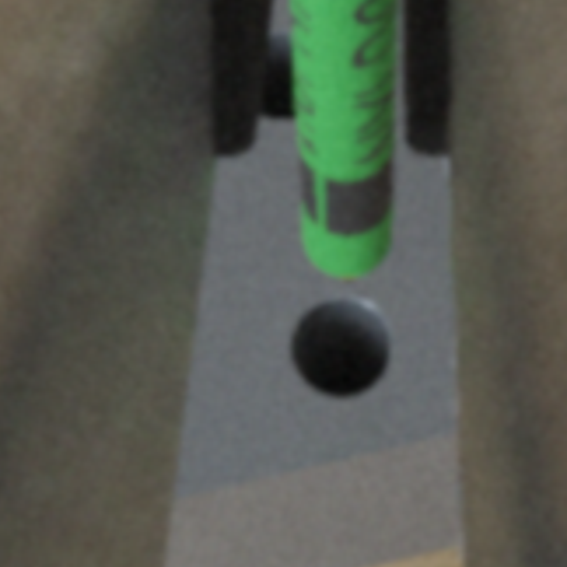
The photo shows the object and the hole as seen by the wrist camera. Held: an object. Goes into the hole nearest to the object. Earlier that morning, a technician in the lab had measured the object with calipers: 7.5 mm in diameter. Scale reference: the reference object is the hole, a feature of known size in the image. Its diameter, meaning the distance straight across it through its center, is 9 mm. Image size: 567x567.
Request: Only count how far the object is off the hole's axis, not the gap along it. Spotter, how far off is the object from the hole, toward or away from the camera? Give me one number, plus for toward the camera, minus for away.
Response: -1.1 mm

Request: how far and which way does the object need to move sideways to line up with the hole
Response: 0.8 mm left

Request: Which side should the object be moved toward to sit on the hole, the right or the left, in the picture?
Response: left
